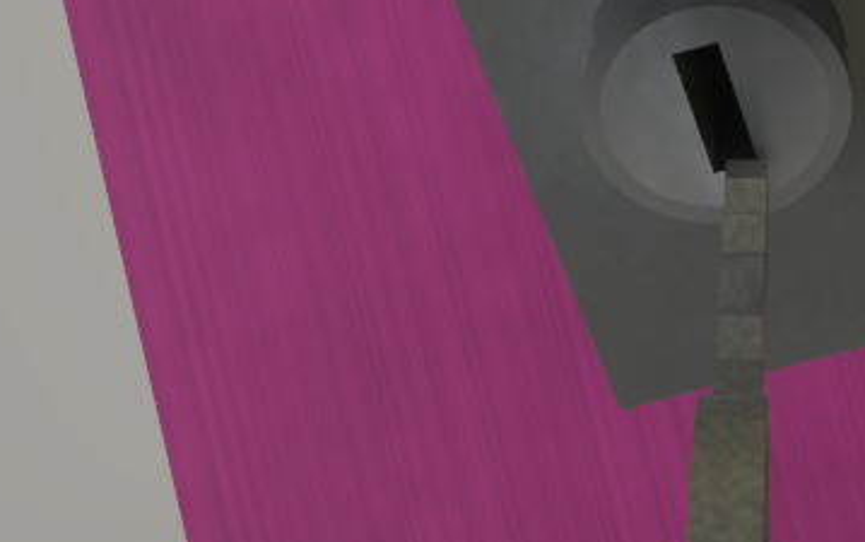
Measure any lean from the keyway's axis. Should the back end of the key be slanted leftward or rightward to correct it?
It should be slanted rightward.

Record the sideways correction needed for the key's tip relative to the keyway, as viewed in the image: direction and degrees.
Left, 2°

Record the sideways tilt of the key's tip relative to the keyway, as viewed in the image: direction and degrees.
Right, 2°

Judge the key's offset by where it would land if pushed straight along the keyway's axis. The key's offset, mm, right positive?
2 mm

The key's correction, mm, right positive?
-2 mm

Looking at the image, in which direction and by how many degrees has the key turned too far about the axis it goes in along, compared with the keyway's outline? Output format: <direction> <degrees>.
clockwise 15

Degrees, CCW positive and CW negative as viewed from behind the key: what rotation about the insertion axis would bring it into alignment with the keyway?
15°

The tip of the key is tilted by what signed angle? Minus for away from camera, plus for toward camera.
+12°

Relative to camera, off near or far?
Far

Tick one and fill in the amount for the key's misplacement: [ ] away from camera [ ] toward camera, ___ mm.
Away from camera, 5 mm

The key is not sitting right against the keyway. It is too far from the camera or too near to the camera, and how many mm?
Too far from the camera, by 5 mm.
